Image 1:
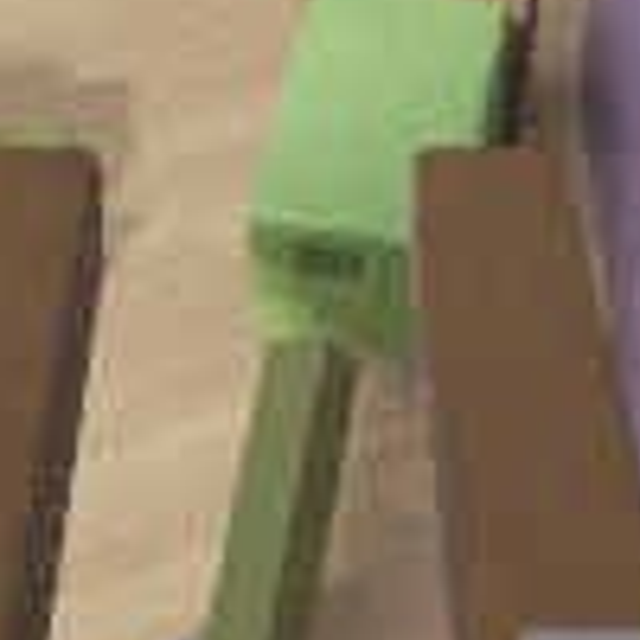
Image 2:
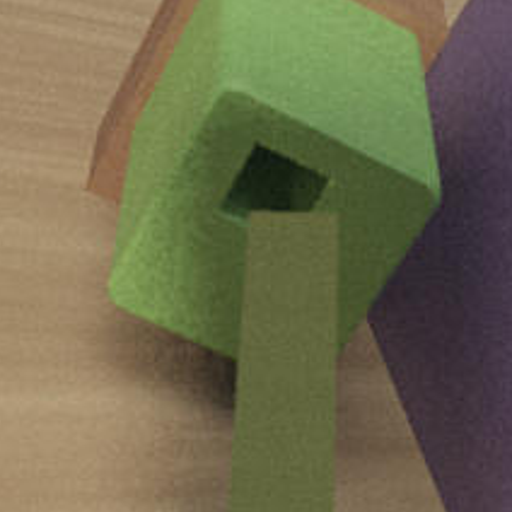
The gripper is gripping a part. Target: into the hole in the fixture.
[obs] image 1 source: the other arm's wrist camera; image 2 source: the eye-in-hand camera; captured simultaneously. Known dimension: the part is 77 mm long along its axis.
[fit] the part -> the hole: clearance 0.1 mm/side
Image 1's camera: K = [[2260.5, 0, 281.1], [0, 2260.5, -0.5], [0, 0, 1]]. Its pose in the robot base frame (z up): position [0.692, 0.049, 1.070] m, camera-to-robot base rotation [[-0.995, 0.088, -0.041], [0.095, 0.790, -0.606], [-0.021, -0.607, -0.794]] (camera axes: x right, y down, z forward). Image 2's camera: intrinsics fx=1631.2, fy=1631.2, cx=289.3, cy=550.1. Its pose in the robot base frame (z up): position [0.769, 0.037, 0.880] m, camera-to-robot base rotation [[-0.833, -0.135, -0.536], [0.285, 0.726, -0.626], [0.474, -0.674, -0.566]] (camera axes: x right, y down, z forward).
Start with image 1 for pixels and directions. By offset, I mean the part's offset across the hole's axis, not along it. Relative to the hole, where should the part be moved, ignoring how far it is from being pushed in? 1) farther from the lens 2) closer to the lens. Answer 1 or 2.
1

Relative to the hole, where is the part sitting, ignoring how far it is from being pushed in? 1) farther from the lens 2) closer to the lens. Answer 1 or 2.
2

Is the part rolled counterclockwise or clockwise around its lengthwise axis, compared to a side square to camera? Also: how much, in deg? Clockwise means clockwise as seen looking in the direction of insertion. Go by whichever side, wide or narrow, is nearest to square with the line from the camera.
Hard to tell from this view: somewhere between 1.0° counterclockwise and 44.0° counterclockwise. I'd look again from closer, or from another side.

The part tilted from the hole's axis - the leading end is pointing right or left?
Left

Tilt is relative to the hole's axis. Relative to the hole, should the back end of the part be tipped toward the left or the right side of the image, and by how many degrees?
Toward the left side, 3.0 degrees

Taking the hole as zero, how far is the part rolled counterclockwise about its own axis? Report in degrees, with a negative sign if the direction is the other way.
28.3

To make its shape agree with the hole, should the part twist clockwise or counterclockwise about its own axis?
Clockwise

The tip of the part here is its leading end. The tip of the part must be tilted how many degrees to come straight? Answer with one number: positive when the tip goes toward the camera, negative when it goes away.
-6.8°

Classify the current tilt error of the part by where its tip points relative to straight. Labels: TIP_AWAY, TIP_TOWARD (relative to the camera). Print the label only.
TIP_TOWARD
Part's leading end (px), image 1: (314, 351)
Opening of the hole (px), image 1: (330, 266)
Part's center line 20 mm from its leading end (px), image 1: (285, 496)
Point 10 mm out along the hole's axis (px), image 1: (314, 329)
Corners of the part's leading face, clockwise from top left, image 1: (267, 338), (327, 336), (361, 364), (302, 366)
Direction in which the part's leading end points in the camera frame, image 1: [0.19, -0.85, 0.49]
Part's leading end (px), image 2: (293, 247)
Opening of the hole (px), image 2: (274, 196)
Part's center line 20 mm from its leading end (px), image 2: (288, 370)
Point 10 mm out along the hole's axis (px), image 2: (273, 239)
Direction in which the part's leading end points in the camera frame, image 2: [0.03, -0.73, 0.68]
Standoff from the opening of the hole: 14.7 mm
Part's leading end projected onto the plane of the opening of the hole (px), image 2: (293, 182)
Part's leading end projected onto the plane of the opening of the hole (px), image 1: (338, 258)

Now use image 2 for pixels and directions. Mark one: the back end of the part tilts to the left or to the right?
left
